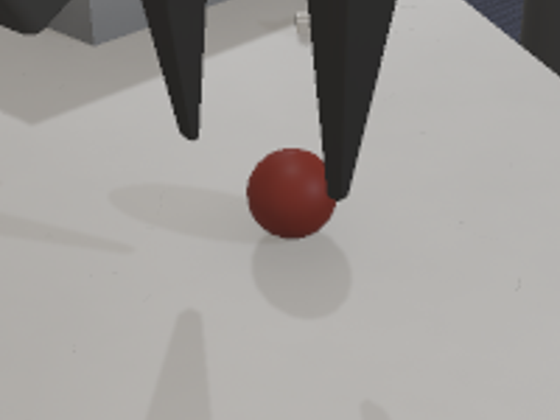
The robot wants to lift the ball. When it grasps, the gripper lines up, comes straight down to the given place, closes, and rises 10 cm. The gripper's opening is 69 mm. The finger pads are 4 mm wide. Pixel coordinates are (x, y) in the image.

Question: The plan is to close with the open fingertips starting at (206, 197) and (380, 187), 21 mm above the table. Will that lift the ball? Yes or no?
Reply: Yes
